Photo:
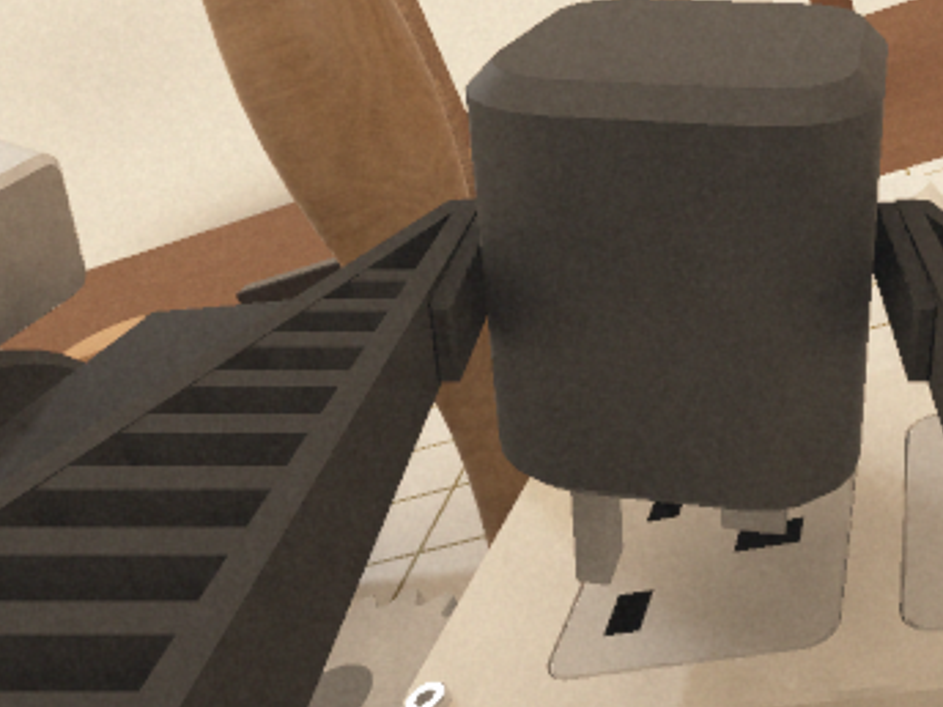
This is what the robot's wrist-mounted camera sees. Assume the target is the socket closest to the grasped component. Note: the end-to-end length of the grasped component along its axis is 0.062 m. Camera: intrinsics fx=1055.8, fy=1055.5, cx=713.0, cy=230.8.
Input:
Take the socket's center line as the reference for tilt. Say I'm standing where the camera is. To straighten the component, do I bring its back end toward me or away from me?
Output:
Away
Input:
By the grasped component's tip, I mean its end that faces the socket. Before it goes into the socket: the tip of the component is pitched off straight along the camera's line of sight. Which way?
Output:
Away from the lens
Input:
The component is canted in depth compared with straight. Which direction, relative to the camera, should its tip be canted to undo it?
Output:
Toward the camera
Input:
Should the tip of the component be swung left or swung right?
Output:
It should be swung right.
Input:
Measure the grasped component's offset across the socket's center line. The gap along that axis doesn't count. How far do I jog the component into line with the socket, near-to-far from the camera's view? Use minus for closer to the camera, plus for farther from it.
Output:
+3.0 mm
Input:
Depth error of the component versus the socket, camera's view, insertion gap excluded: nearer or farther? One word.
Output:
nearer
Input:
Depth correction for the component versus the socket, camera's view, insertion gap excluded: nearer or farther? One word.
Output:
farther
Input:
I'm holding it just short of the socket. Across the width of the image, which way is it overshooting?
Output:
To the left.
